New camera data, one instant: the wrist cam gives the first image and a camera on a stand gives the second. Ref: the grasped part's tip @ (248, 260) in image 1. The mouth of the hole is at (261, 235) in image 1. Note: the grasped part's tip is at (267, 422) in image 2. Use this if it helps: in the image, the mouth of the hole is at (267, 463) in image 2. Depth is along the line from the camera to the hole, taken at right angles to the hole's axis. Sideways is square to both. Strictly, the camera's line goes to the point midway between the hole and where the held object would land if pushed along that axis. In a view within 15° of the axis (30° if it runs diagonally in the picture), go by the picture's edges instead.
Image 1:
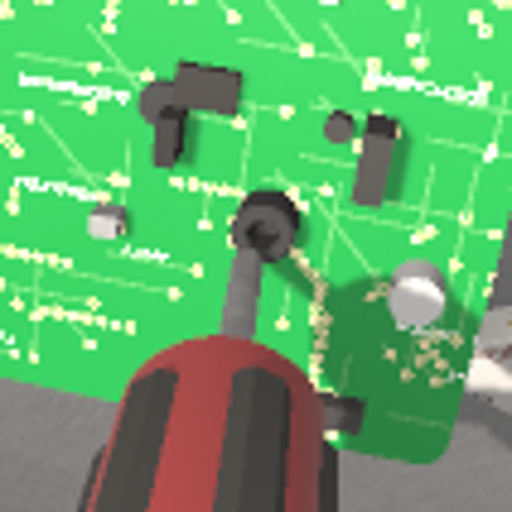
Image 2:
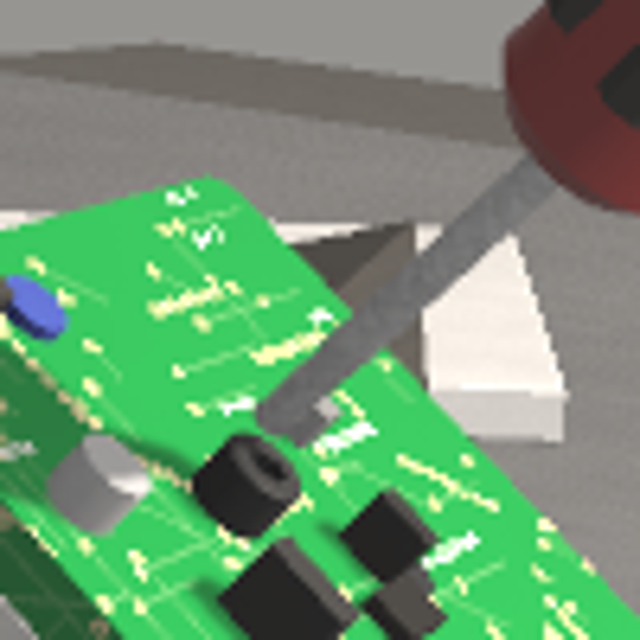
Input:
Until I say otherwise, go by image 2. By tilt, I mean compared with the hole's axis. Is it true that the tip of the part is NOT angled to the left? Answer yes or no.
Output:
no

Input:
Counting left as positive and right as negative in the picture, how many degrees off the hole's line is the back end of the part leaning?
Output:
-3°

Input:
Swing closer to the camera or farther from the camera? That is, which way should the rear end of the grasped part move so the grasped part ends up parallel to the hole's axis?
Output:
Farther

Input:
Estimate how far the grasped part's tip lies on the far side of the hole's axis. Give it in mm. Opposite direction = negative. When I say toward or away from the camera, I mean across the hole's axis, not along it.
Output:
1.6

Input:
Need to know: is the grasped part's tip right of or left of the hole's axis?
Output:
Left

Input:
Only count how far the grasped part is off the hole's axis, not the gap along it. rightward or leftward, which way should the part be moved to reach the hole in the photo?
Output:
rightward

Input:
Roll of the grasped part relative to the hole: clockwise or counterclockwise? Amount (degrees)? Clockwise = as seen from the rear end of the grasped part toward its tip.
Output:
Hard to tell from this view: probably between 2 degrees clockwise and 35 degrees counterclockwise. I'd look again from closer, or from another side.
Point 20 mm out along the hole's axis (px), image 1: (235, 306)
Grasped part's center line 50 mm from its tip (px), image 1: (216, 461)
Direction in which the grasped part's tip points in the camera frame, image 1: [0.08, -0.42, 0.90]
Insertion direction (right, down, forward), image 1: [0.18, -0.47, 0.86]
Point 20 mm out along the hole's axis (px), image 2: (408, 317)
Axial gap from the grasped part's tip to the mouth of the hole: 2.3 mm
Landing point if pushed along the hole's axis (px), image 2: (252, 438)
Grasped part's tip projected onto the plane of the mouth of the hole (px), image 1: (250, 253)

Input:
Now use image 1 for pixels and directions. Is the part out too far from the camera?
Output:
Yes

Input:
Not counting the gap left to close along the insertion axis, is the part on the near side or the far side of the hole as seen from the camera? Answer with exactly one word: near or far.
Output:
far
